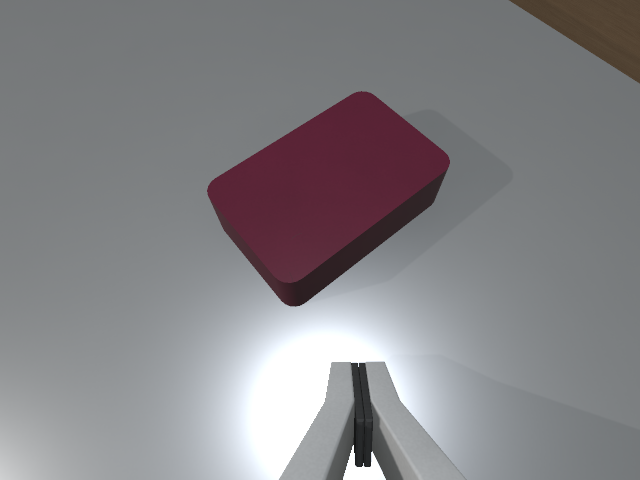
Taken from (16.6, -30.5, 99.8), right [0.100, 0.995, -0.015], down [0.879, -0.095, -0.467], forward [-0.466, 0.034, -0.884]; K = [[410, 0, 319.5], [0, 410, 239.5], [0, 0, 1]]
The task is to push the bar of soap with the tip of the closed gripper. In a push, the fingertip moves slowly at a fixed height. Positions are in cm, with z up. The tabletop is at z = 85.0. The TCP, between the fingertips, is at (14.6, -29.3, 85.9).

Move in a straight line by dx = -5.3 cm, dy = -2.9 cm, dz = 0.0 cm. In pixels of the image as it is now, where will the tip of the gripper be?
(261, 247)

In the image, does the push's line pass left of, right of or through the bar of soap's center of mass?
Left of it

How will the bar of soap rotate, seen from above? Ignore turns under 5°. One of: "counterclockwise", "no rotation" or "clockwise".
clockwise
